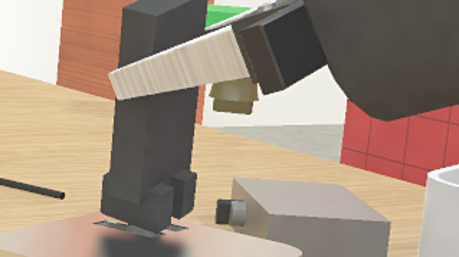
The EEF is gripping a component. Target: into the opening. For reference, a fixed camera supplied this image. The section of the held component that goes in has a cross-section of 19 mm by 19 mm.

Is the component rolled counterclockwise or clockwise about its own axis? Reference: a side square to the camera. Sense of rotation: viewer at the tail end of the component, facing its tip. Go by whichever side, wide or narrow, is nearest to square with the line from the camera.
Clockwise

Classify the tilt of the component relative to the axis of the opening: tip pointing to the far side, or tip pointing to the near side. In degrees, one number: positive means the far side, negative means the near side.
15

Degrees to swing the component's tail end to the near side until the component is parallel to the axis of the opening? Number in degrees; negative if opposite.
-15

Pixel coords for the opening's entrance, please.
[141, 225]

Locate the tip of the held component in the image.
[146, 213]

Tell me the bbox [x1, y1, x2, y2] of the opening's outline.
[97, 215, 185, 237]

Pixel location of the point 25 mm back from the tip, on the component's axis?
[154, 133]

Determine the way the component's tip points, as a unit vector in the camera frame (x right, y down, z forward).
[0.00, 0.91, 0.41]

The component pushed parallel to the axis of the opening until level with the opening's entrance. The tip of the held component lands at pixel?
[145, 224]

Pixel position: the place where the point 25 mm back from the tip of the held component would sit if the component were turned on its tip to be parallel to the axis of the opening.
[154, 127]

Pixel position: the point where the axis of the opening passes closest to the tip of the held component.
[142, 214]

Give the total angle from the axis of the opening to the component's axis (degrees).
15
